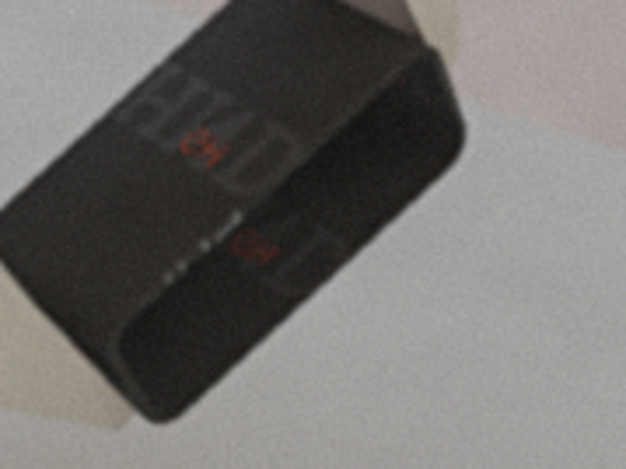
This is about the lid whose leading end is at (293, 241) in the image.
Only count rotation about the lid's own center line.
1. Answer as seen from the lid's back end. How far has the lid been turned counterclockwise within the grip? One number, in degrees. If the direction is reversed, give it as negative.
+8
